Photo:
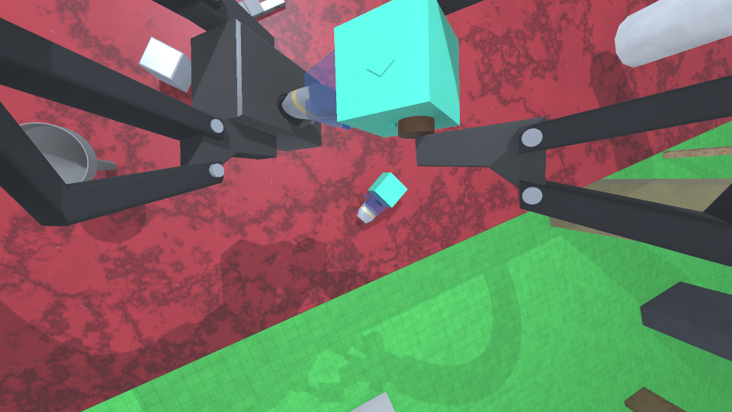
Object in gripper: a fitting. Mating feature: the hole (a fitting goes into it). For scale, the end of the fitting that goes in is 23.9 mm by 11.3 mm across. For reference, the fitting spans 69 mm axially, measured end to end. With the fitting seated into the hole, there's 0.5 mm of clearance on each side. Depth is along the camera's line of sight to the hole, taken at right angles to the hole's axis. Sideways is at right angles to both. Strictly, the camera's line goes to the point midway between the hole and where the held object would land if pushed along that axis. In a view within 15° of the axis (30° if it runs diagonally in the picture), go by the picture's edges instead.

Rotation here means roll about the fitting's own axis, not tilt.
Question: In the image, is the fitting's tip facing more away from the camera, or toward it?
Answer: away

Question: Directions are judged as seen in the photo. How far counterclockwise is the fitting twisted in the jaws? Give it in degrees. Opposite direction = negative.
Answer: -9

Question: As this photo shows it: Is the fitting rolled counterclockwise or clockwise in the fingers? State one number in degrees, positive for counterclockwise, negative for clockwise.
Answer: -9

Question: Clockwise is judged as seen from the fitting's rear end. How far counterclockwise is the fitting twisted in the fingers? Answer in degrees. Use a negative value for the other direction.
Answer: -9
